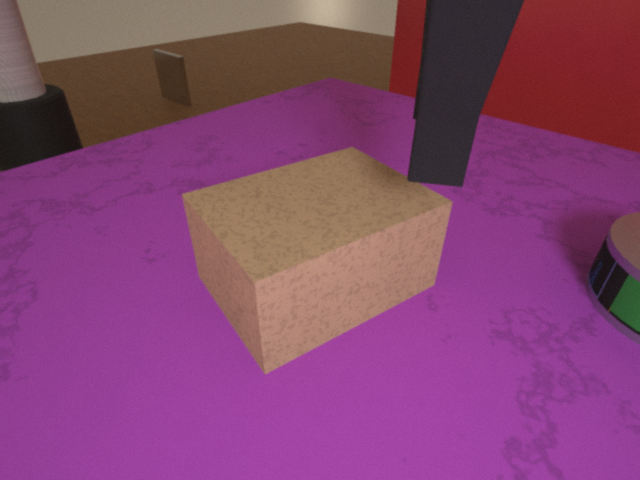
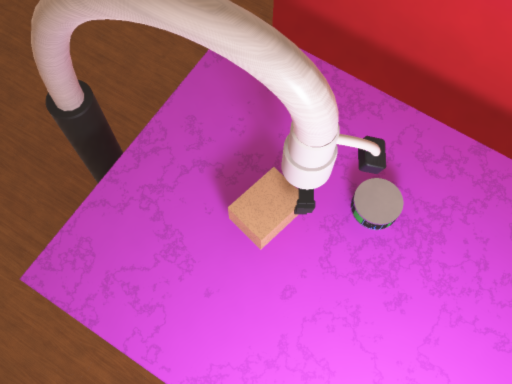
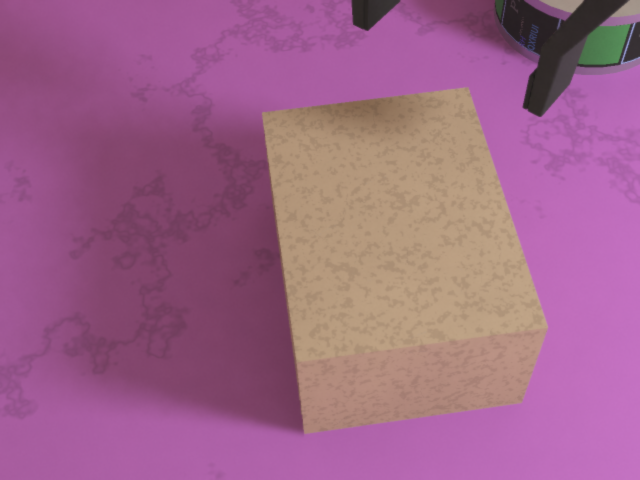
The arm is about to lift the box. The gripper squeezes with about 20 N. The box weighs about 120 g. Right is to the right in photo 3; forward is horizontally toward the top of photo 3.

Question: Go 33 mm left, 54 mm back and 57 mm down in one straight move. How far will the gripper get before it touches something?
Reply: About 43 mm
